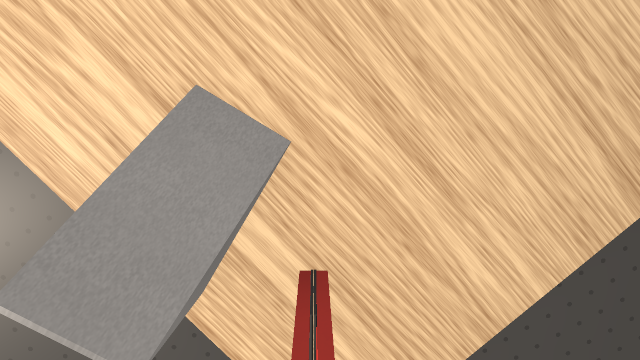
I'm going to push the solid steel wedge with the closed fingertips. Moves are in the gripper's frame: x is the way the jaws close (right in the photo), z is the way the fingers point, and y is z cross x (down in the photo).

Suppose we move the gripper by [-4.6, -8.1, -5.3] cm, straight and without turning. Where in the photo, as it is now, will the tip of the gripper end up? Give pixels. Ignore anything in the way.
[69, 89]

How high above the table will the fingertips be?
6.8 cm

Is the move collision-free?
Yes
